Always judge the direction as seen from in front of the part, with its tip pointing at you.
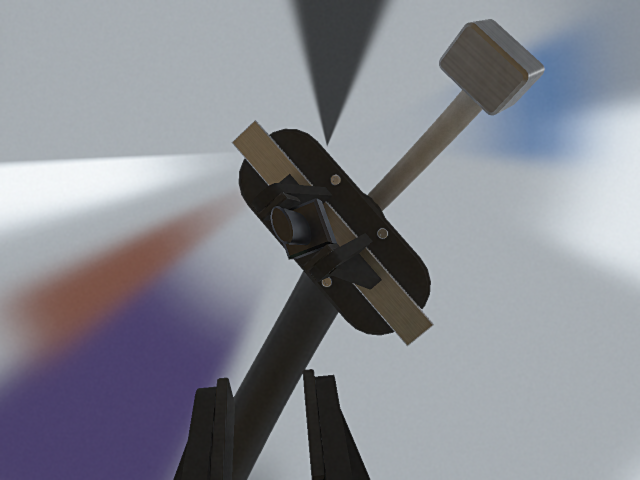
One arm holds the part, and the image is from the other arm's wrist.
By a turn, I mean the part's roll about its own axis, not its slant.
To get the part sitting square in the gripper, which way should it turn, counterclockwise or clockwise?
Counterclockwise
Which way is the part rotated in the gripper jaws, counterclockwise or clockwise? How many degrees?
Clockwise, 20°
